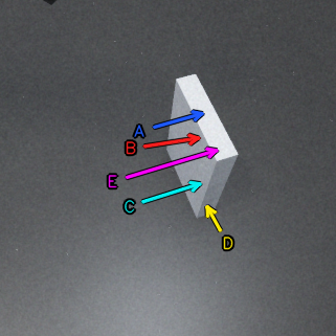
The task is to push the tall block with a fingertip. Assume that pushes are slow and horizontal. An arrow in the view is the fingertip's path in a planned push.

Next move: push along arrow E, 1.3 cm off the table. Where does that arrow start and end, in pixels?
From (127, 177) to (216, 150)

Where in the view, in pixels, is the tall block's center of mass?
(196, 151)

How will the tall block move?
It slides, and turns clockwise by about 40° (seen from above).
